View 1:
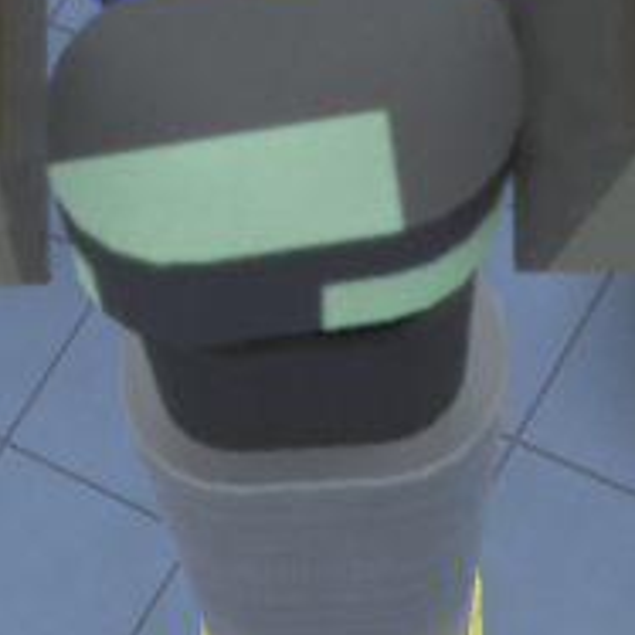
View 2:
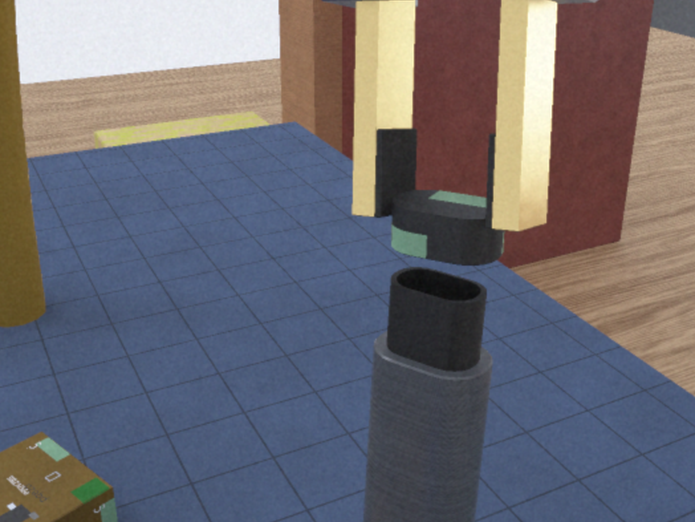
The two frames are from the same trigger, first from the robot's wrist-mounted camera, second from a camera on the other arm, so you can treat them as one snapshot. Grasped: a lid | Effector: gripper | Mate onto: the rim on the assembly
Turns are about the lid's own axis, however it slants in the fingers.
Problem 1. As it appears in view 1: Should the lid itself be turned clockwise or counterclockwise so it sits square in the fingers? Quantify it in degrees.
clockwise, 5 degrees
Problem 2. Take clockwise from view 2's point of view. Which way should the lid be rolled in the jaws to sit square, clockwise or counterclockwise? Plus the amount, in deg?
clockwise, 5 degrees
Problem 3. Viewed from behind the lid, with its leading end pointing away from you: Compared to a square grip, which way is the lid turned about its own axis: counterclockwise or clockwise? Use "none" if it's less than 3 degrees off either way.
counterclockwise
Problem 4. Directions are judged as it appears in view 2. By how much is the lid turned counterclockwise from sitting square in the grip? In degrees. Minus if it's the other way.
5
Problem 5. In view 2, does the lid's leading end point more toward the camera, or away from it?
away
